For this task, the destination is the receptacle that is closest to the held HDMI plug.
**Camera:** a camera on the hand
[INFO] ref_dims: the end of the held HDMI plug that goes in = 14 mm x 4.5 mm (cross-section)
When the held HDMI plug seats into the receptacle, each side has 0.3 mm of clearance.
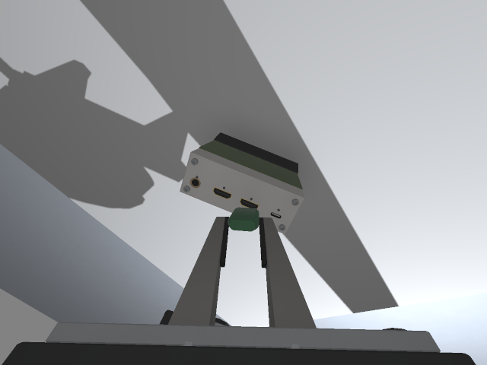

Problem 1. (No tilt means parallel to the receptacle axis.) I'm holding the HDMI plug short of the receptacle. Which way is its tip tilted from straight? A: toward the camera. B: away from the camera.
B
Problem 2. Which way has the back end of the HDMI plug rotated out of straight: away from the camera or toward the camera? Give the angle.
Toward the camera, 16°
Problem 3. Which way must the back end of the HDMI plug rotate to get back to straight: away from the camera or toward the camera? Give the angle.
Away from the camera, 16°
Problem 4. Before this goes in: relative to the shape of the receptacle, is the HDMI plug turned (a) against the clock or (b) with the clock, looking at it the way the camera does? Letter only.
a
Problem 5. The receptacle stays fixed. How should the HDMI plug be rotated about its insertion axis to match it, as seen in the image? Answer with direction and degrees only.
clockwise 19 degrees
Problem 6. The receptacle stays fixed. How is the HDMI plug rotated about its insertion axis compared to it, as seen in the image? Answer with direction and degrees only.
counterclockwise 19 degrees
